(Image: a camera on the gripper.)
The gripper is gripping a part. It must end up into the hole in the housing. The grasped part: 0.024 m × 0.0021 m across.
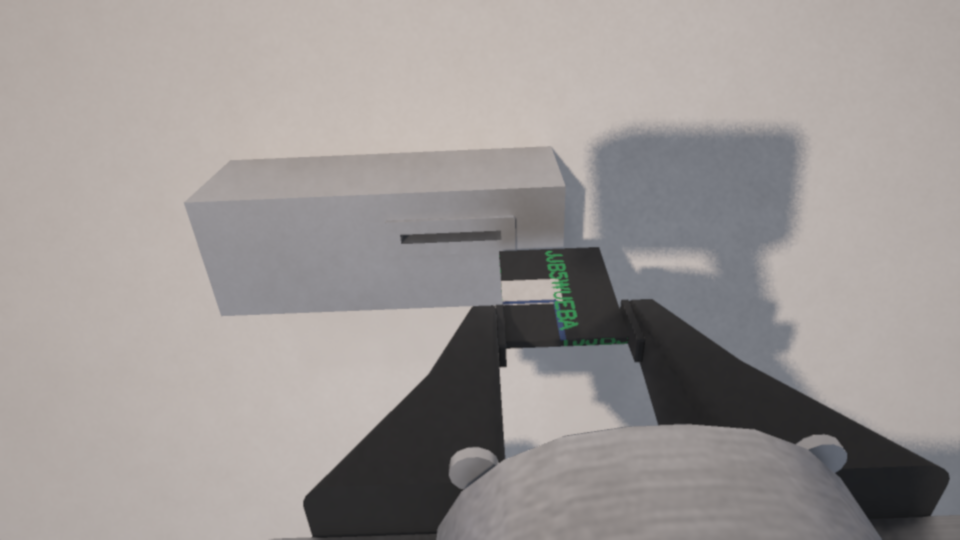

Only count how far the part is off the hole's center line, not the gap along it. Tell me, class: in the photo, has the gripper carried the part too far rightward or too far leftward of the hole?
It has carried it too far rightward.

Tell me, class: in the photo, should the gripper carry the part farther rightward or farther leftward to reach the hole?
It should carry it farther leftward.

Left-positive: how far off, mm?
-23.3 mm

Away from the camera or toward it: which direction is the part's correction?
Toward the camera.

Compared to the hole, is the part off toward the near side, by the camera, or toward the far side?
Toward the far side, 4.8 mm.

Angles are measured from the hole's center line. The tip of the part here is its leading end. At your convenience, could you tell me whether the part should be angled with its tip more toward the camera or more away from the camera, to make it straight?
Away

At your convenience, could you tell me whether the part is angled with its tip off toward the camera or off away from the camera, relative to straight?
Toward
